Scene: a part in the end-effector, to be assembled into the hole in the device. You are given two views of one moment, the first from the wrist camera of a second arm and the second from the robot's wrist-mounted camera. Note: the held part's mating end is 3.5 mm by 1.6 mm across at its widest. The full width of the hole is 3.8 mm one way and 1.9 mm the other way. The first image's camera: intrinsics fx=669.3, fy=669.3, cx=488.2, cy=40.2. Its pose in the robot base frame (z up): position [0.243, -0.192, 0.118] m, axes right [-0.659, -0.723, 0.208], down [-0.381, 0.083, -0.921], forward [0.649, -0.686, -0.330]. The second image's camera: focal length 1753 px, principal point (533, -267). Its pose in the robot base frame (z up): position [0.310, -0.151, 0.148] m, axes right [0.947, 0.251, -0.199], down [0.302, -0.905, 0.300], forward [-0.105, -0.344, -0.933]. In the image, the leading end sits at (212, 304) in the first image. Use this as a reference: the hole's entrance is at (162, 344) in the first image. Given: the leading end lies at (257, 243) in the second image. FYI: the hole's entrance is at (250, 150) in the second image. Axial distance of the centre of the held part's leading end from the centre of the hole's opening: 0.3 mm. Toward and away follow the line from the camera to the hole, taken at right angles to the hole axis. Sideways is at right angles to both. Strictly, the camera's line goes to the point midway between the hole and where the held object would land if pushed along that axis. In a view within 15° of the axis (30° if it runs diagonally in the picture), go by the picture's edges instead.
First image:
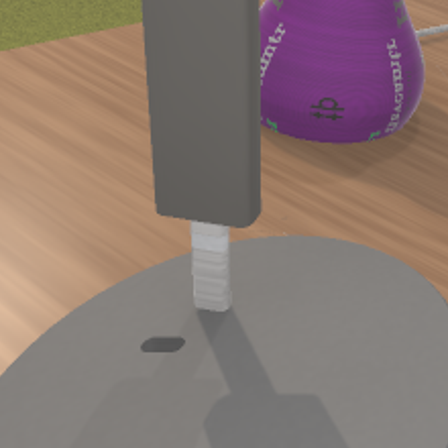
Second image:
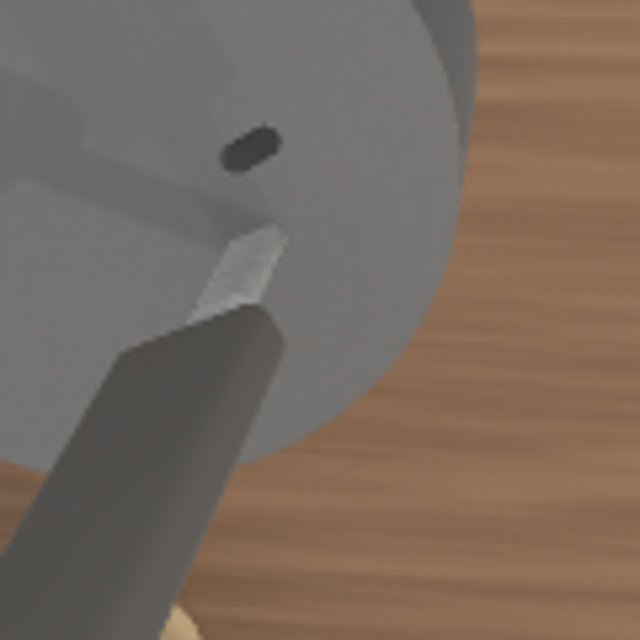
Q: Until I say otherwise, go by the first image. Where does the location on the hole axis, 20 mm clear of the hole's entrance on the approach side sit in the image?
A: (125, 149)

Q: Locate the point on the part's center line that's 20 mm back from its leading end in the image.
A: (205, 121)

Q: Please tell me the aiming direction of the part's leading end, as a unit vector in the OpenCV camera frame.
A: [-0.11, 0.93, 0.34]

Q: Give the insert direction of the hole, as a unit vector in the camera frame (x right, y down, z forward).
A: [-0.01, 0.94, 0.33]

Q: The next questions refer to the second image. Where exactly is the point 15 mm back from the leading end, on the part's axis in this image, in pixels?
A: (174, 406)

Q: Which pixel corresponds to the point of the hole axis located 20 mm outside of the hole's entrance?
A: (167, 344)

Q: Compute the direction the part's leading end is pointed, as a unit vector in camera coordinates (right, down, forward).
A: [0.12, -0.25, 0.96]

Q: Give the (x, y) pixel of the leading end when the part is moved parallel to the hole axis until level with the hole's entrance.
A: (258, 240)

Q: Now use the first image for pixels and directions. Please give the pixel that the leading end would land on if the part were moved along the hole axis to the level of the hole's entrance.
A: (213, 307)

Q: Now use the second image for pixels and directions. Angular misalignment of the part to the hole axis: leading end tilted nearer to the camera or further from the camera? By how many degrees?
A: nearer, 4°

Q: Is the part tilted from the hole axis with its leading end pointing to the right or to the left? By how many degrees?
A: right, 4°

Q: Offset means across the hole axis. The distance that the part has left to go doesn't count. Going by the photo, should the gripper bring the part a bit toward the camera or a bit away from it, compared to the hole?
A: A bit toward the camera, 5.0 mm.

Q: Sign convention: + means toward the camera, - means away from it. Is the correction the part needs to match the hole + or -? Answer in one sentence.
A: The correction is +.

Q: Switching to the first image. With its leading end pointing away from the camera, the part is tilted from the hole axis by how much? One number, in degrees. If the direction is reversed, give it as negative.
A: 3

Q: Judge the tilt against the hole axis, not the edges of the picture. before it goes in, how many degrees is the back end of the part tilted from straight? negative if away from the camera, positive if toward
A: +3°
